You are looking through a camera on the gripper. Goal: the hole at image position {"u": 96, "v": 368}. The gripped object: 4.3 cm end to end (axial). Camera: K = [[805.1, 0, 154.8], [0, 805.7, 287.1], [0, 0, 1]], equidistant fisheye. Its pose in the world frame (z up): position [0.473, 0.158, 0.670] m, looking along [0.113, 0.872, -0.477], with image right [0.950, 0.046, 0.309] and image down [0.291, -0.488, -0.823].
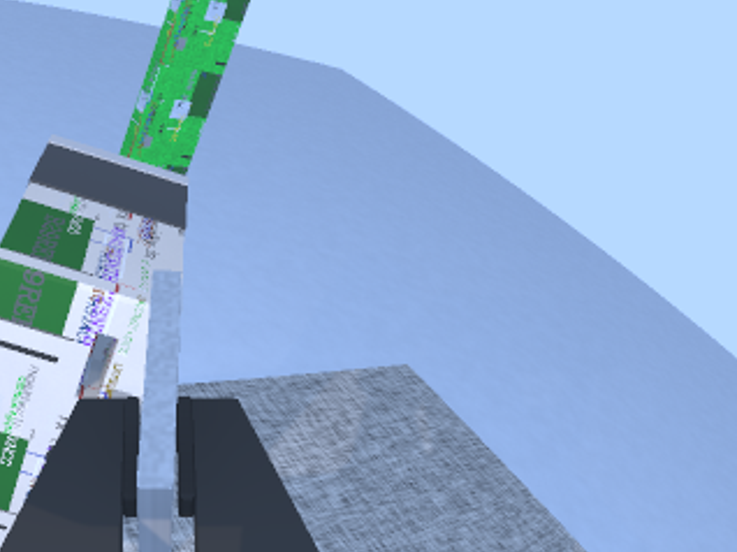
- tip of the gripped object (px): [166, 310]
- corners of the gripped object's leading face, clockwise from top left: [152, 269], [181, 270], [179, 348], [153, 347]
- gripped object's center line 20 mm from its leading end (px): [161, 398]
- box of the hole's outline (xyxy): [74, 332, 119, 403]
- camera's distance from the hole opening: 18.3 cm
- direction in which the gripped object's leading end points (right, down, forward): [0.05, -0.66, 0.75]
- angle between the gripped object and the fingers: 3°
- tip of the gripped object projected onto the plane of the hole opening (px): [171, 240]
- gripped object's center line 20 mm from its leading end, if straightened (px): [162, 377]
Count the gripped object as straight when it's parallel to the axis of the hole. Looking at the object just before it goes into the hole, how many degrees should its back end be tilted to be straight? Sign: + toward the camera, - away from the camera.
+12°
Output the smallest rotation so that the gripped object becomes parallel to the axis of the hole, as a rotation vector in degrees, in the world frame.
[-12, 0, -4]
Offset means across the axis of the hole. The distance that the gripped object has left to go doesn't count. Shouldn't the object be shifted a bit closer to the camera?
No
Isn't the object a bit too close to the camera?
Yes
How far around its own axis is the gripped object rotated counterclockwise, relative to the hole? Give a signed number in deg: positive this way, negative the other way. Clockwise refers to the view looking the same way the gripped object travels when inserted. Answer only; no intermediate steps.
+17
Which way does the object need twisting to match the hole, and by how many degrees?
Clockwise, 17°
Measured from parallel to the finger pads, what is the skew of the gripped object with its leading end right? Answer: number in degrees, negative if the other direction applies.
+3
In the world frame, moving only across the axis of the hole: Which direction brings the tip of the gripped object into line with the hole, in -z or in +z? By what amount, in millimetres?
-z, 36 mm
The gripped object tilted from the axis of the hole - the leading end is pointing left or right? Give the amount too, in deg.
left, 1°
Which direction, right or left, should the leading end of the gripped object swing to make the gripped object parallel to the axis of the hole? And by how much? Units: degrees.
right, 1°
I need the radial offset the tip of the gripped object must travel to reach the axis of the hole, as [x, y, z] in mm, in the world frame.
[-5.8, 0.0, -36.1]
